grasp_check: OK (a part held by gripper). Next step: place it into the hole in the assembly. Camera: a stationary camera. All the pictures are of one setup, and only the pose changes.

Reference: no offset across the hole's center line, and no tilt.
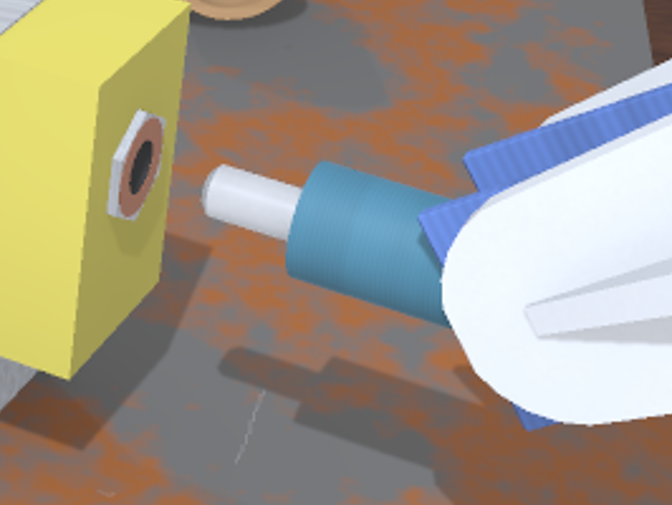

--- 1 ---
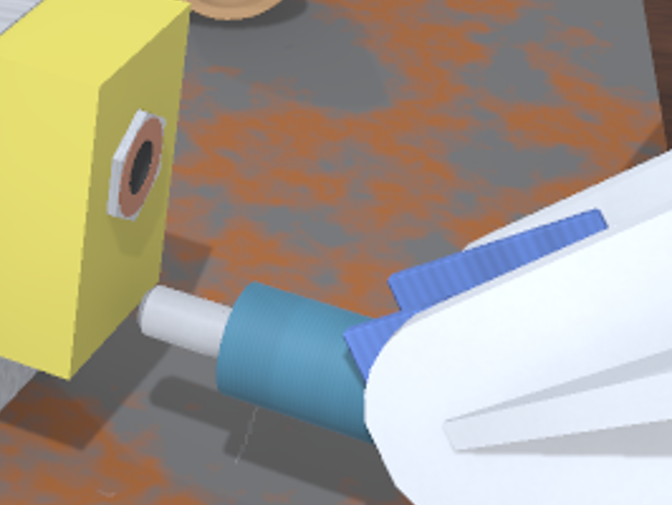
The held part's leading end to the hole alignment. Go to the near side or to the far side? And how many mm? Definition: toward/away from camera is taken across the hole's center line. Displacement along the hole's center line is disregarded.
near side, 12 mm

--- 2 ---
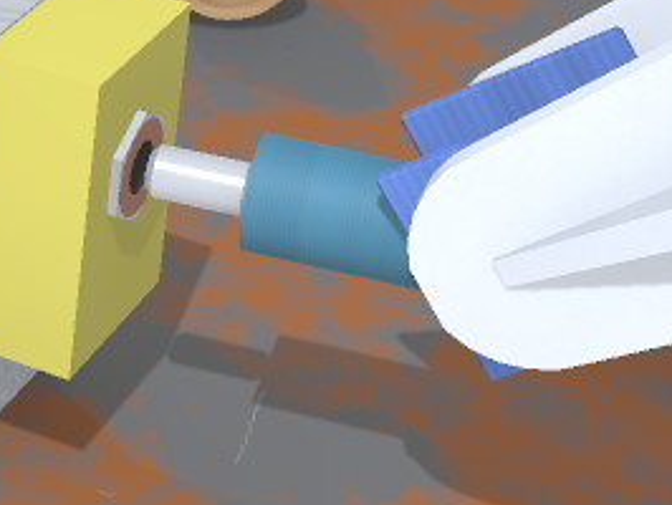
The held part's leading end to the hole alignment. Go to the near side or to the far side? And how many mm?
far side, 2 mm

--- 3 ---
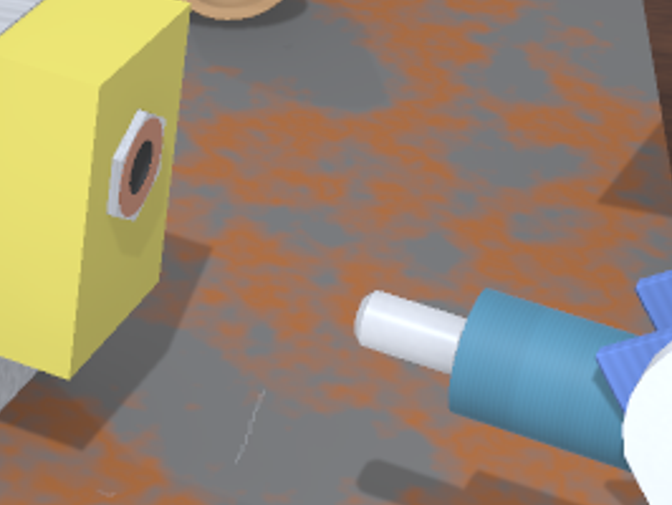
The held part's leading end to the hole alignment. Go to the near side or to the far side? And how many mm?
far side, 8 mm
